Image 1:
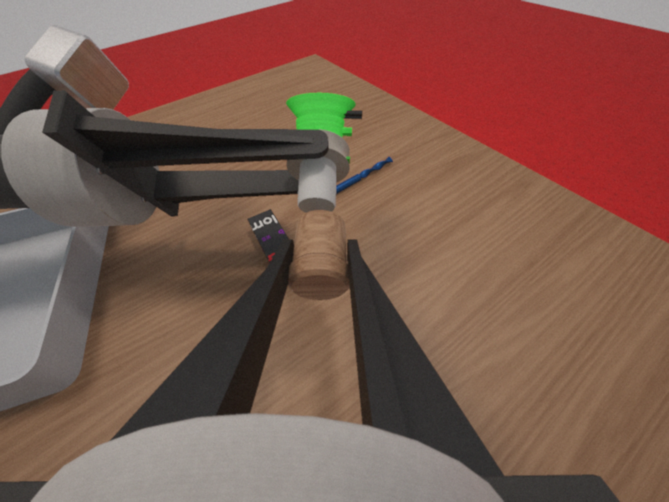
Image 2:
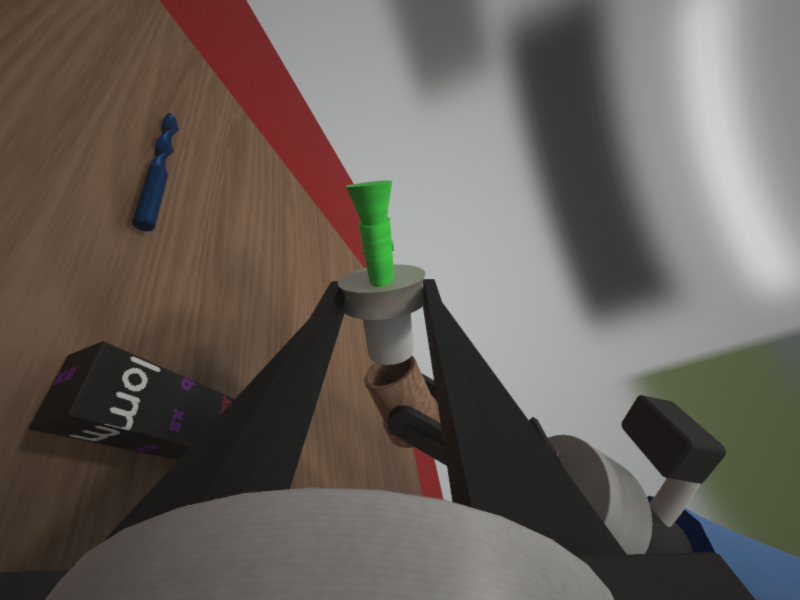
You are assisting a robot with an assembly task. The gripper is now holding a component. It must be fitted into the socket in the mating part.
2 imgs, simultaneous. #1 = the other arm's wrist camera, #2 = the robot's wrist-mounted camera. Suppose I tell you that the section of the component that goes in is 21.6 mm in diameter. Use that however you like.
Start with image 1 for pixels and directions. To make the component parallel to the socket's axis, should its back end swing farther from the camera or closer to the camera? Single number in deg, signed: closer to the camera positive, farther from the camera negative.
-15
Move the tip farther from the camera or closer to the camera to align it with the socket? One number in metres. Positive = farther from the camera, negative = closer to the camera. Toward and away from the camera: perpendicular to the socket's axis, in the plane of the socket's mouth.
0.0048
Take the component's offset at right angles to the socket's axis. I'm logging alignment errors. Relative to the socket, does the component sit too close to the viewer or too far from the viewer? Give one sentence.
It sits too close to the viewer.
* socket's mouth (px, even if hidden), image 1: [321, 226]
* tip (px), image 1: [316, 206]
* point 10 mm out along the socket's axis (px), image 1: [321, 213]
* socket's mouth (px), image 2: [389, 369]
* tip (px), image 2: [391, 352]
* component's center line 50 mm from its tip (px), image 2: [378, 248]
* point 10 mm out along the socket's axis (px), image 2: [381, 353]
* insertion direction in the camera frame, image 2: [0.35, 0.86, 0.37]
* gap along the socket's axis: 0.0101 m
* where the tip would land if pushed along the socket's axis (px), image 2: [399, 369]
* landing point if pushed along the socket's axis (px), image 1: [316, 220]
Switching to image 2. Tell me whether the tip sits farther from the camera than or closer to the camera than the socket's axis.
closer
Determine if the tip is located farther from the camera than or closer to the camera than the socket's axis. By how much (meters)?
closer, 0.0037 m
